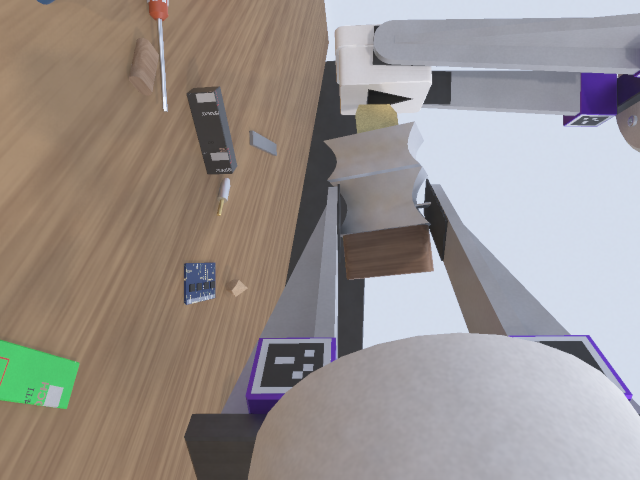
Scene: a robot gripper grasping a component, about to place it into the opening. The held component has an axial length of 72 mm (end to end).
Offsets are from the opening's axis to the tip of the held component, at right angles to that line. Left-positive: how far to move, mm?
-4.7 mm
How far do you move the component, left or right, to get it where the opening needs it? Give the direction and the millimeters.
4.7 mm right
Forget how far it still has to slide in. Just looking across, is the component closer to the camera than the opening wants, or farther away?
closer
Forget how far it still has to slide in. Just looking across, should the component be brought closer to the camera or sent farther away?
farther away
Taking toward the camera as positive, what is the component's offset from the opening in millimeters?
4.4 mm
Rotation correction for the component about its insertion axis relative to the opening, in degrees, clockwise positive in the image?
+18
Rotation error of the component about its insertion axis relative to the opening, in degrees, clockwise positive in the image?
-18
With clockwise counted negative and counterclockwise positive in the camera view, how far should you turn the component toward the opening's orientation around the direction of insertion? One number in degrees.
-18°
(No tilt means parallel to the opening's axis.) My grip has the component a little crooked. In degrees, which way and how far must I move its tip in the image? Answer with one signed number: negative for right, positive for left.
-4°
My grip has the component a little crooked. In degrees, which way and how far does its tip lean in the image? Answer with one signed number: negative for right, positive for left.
4°
